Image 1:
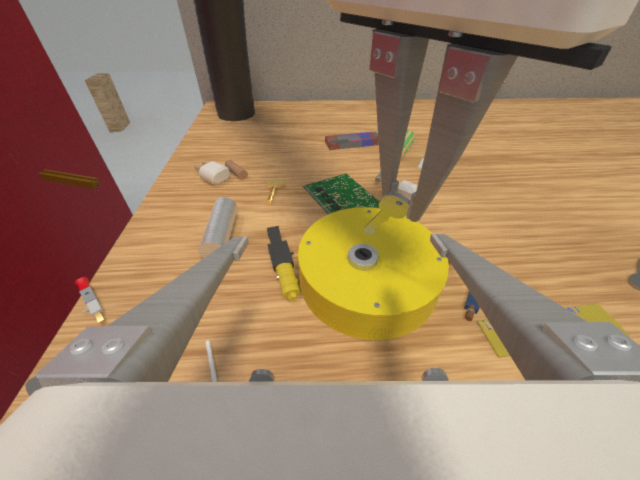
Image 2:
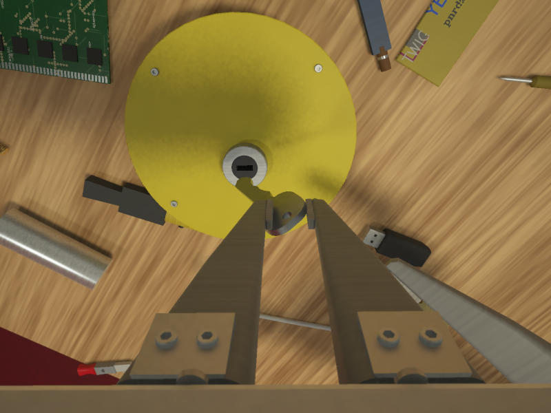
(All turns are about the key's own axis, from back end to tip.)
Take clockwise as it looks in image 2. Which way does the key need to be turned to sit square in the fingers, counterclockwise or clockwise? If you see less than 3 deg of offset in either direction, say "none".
Clockwise

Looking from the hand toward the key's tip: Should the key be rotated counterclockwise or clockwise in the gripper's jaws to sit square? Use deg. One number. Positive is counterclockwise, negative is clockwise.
-30
